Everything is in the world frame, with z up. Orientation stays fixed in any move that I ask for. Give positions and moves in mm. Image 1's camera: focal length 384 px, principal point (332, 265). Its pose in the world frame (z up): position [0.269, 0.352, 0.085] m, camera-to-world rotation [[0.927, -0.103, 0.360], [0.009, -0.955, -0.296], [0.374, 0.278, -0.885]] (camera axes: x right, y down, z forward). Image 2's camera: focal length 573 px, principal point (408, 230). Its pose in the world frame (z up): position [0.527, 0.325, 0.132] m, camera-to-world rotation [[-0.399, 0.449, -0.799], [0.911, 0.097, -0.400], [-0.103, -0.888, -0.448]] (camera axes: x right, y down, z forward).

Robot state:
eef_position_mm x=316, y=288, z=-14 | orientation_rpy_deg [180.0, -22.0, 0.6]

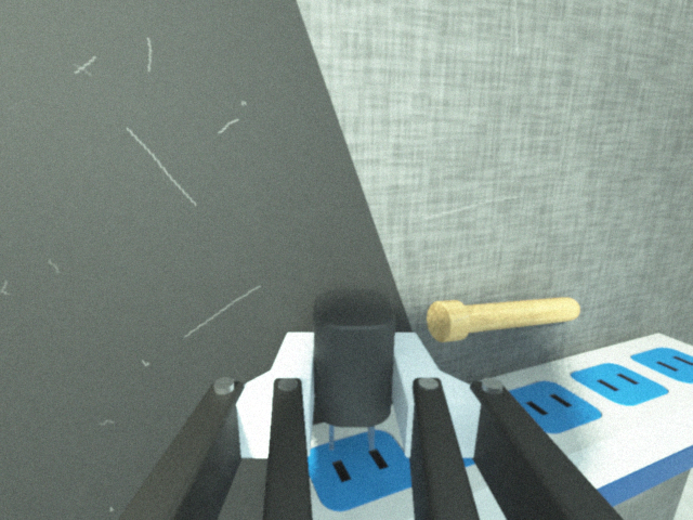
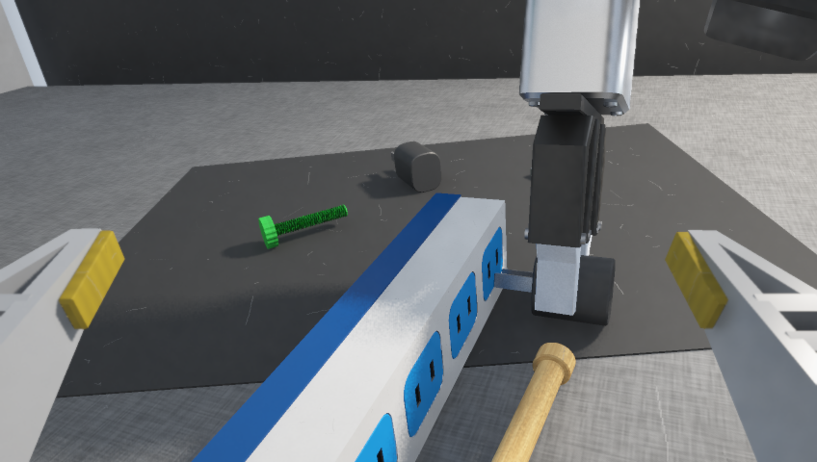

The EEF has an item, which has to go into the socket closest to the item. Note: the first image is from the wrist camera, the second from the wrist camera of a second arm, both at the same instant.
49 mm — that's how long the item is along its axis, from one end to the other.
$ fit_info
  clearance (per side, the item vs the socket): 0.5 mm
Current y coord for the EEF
288

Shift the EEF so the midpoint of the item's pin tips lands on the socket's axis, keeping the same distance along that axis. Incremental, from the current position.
x=0, y=0, z=7
